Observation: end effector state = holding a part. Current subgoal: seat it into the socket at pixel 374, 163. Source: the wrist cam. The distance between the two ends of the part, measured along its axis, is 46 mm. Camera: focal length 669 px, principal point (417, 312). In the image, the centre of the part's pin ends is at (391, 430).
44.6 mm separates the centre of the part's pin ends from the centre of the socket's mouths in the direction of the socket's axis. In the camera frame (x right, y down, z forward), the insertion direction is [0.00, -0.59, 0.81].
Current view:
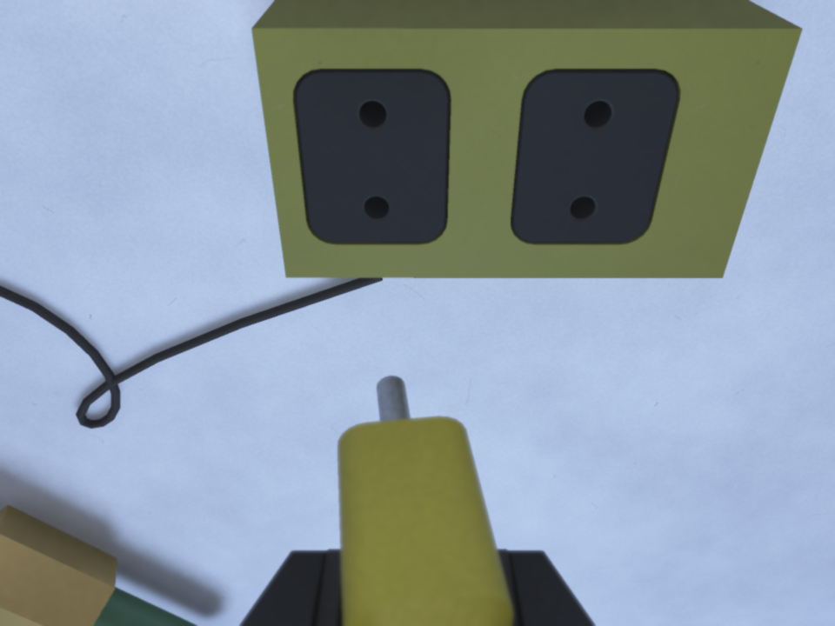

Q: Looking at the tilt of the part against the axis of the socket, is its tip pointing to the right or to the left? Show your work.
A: Tip at (391, 430)
30 mm back along its center line: (413, 601)
If it were straight, that would be at (384, 606)
The difference has a component of 28.9 px to the right
At about 8.08 px/mm, that's 28.9 / 8.08 = 3.6 mm
Its rear end leans asin(3.6 / 30) = 7° that way, so its tip points to the left
Answer: Left

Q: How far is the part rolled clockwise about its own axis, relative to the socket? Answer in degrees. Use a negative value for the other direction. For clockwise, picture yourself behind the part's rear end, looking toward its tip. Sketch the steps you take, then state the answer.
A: Across its tip, its midline runs from (378, 431) to (404, 428)
Matched to the socket, that would run from (378, 431) to (404, 428)
So it's rolled about 0°
Answer: 0

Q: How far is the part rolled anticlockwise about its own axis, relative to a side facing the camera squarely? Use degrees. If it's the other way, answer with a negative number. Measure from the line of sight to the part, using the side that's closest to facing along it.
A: -4

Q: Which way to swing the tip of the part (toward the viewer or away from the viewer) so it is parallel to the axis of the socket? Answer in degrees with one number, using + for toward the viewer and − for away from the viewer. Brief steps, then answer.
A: If it were straight, the part would be seen about 46° from end-on
It's seen about 44° from end-on
Its rear end leans 46 - 44 = 2° toward the viewer, so its tip points away from the viewer
Answer: 2

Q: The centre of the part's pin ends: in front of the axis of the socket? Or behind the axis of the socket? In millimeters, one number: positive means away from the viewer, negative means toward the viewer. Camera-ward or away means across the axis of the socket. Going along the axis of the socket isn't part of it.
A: 25.4
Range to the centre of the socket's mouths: 13.1 cm
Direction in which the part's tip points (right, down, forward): [-0.12, -0.56, 0.82]
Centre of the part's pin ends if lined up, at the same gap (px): (357, 296)
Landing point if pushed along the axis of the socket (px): (398, 277)
